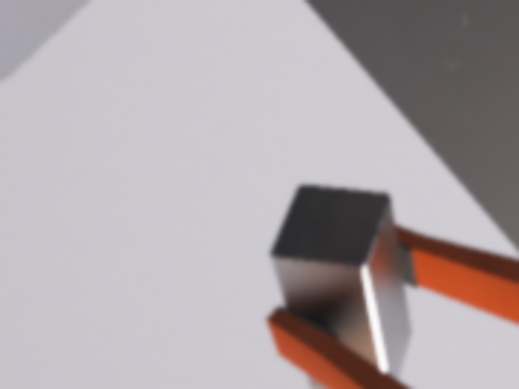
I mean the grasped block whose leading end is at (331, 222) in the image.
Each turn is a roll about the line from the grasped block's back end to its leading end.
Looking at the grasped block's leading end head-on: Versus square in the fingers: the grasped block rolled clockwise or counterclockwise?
Counterclockwise
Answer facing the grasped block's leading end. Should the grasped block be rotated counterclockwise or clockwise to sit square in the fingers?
Clockwise
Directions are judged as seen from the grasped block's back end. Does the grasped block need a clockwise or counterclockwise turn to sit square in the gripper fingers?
Counterclockwise
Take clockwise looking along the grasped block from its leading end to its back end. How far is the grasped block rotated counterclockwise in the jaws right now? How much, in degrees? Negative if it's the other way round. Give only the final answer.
22
